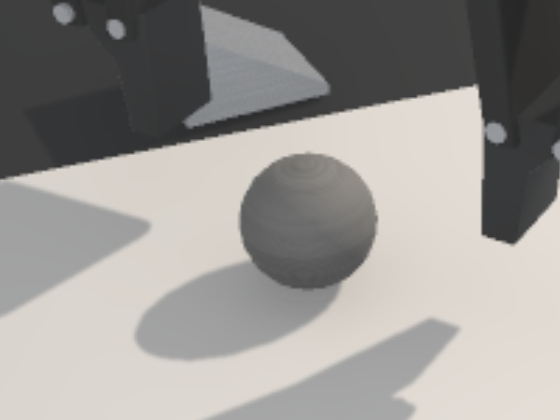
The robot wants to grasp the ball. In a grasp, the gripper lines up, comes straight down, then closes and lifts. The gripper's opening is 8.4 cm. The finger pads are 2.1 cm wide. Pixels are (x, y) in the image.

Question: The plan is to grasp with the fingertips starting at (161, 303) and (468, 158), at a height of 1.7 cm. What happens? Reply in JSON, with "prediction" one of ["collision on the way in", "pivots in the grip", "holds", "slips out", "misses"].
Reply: {"prediction": "holds"}
